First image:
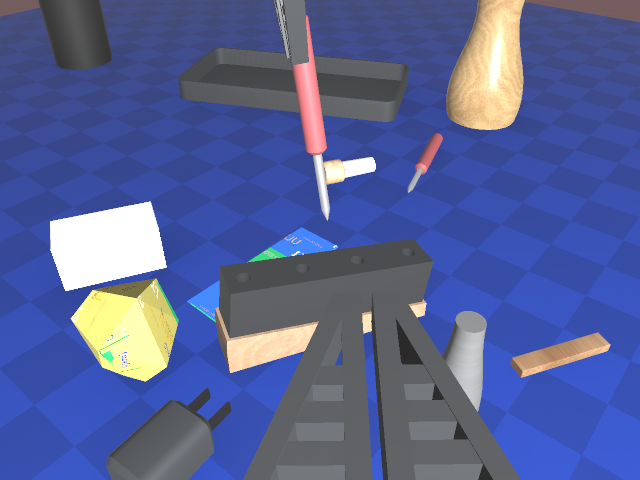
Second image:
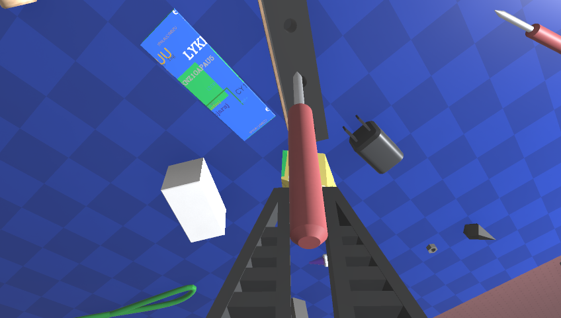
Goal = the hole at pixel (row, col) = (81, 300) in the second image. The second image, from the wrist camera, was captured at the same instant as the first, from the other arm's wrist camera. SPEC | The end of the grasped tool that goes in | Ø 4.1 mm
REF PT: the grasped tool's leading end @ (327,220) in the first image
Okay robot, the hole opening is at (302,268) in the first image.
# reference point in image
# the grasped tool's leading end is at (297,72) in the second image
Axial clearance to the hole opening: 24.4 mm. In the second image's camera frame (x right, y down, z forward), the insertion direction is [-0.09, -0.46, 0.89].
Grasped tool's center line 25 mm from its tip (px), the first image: (320,172)
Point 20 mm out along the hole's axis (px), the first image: (306,234)
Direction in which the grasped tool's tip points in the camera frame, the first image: [0.14, 0.85, 0.51]
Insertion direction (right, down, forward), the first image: [-0.11, 0.82, 0.56]
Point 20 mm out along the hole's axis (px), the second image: (306,91)
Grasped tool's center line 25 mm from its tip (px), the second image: (298,98)
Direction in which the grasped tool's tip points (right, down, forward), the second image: [0.01, -0.66, 0.76]
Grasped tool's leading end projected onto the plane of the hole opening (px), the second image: (290,63)
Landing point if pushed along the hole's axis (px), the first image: (321,260)
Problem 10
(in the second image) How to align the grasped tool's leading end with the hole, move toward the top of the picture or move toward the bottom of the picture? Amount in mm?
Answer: Down, 10.4 mm
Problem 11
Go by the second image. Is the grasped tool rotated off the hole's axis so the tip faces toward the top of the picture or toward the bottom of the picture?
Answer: Up
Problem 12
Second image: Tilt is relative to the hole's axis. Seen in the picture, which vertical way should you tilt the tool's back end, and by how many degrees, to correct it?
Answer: Up, 14°
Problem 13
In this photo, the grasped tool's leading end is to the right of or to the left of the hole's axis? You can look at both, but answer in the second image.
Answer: Left
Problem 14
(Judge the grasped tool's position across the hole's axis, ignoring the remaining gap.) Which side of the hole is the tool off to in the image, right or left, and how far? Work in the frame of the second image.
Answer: Left, 5.9 mm
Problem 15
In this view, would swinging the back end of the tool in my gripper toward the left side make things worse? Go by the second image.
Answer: Yes
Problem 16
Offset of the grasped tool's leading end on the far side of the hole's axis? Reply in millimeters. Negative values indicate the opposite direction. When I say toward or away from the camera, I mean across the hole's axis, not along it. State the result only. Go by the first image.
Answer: +8.1
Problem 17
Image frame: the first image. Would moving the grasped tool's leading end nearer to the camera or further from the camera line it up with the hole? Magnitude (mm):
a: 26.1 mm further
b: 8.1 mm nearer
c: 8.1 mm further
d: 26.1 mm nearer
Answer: b
